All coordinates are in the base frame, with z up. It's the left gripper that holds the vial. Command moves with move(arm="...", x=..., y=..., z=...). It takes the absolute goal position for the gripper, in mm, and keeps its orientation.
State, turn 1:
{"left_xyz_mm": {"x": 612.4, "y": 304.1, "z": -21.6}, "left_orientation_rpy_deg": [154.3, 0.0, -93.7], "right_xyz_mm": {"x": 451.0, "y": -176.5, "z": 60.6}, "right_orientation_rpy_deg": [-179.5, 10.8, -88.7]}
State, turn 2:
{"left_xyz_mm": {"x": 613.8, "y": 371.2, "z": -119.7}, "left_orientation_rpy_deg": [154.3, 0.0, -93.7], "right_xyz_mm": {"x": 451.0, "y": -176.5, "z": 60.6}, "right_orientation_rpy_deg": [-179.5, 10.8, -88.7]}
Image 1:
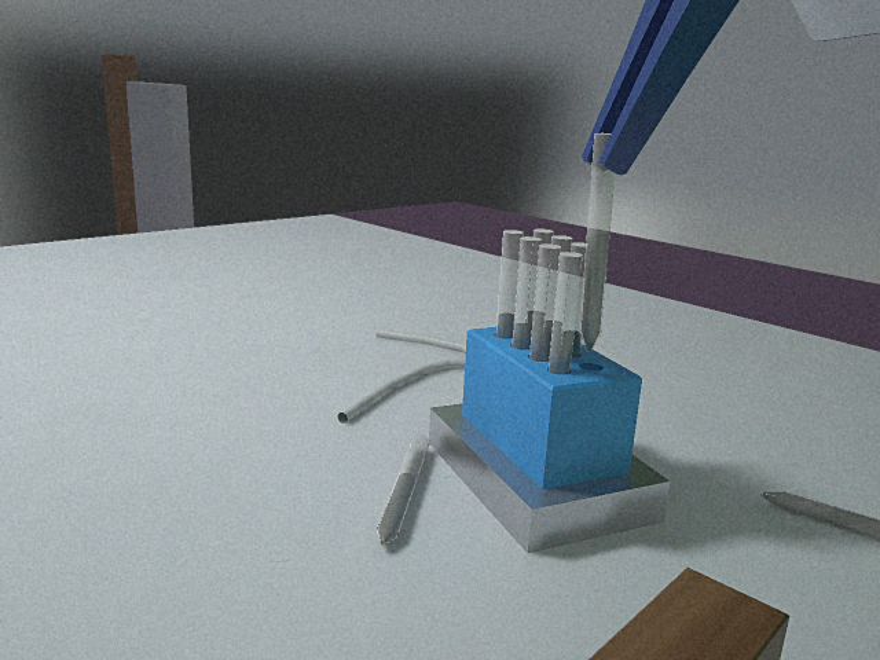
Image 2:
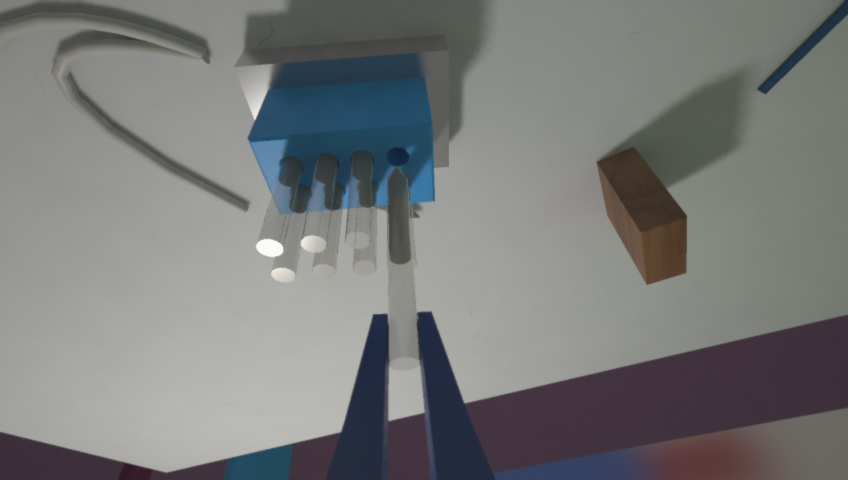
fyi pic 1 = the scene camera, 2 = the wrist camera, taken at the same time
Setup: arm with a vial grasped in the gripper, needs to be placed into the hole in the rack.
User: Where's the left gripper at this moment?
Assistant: {"x": 613.8, "y": 371.2, "z": -119.7}

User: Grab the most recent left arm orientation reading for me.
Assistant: [154.3, 0.0, -93.7]
